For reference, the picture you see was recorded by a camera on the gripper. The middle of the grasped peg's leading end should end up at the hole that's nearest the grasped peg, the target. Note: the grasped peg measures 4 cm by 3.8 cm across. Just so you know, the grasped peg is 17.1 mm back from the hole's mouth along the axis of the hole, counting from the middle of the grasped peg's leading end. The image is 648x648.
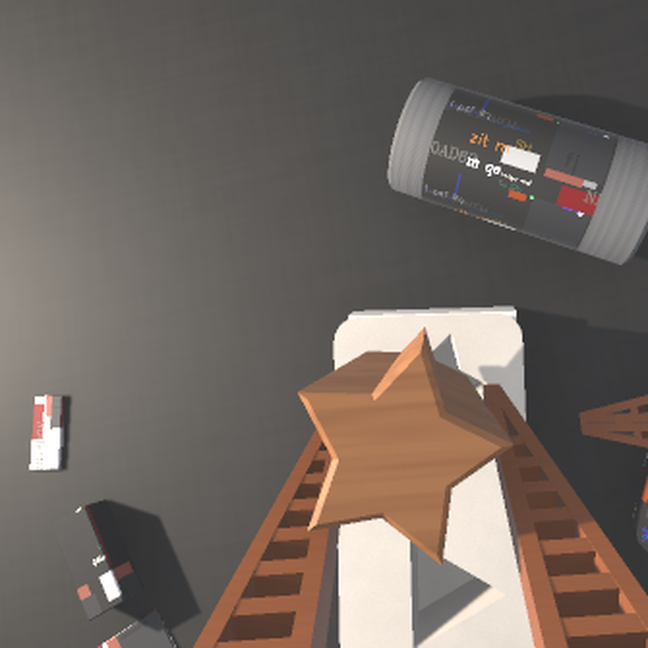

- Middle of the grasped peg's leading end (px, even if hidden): (412, 379)
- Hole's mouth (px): (436, 386)
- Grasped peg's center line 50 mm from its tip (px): (409, 394)
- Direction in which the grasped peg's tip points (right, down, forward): [0.03, 0.07, 1.00]
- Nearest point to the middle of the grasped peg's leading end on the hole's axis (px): (434, 391)
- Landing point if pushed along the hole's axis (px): (416, 375)
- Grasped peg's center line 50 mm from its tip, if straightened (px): (400, 394)
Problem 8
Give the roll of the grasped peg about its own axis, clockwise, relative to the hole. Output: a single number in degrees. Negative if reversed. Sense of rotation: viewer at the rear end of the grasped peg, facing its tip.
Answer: -3
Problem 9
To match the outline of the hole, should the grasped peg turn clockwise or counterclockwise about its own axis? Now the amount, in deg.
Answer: Clockwise, 3°
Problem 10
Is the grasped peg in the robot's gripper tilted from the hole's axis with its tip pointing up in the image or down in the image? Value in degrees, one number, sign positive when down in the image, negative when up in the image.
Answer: 0
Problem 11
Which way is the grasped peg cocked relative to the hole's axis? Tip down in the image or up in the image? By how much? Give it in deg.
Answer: 0°
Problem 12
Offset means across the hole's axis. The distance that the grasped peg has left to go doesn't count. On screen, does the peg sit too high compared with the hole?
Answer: Yes
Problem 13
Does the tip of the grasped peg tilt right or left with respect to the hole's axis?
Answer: Left
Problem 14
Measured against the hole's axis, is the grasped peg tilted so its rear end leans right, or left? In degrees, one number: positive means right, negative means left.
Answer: 3
